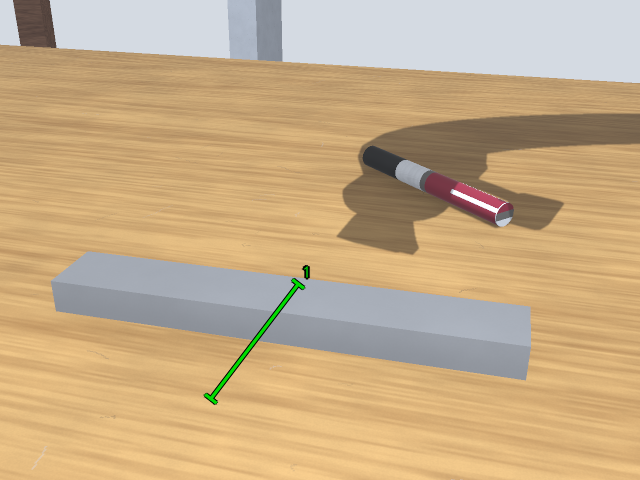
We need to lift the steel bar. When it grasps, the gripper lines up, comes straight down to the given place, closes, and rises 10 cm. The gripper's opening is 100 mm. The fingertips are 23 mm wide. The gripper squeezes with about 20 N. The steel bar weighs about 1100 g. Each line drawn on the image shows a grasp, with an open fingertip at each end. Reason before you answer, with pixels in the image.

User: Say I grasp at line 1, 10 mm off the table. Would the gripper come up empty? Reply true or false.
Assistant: Open fingertips: (210, 398) and (298, 284)
Way in: clear.
The fingers overlap it by 8 mm from their tips.
Width at the pads: 34 mm
Once gripped, the pads press on it head-on.
Weight: about 1100 g
Center of mass: (283, 309), 1 mm horizontally from the middle of where it's gripped
The pads can hold that.
Answer: false
